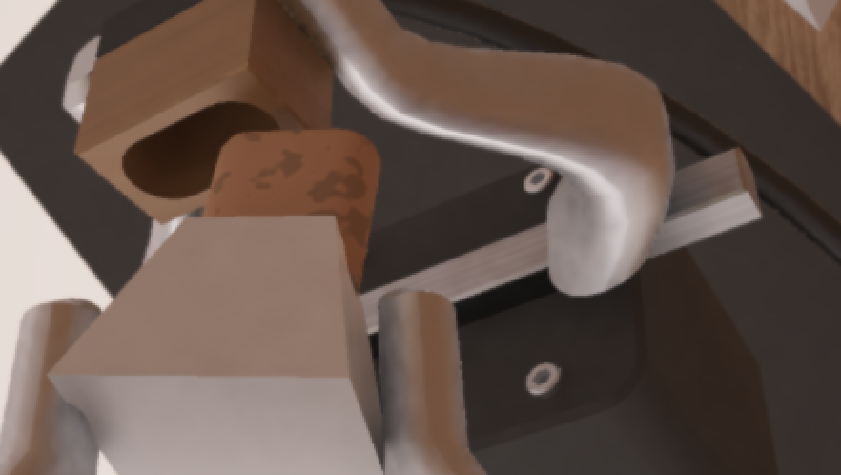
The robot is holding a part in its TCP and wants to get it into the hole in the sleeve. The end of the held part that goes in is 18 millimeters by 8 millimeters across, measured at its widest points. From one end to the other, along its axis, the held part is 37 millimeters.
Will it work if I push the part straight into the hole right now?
No. Swing the part's back end 6.3° right and 2.7° towards the camera, pivoting on its tip. Twist it 22.8° counterclockwise, as seen from its back end. Move the part 11 mm left and 6 mm away from the camera. Then slide it straight in.

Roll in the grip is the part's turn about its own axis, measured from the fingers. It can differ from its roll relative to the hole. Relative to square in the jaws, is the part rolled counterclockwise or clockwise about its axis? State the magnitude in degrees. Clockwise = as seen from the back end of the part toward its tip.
Counterclockwise, 10.2°

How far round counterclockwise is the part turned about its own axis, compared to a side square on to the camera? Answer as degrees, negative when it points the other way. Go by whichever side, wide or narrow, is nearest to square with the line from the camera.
21.7
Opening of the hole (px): (201,152)
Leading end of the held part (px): (300,154)
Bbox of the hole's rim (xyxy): [122, 101, 282, 199]
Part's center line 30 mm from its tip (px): (249,386)
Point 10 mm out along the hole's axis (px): (192,218)
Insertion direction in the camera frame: [0.01, -0.79, 0.61]
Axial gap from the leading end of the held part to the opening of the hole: 5 mm
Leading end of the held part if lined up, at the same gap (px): (197,182)
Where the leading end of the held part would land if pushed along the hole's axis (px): (302,124)
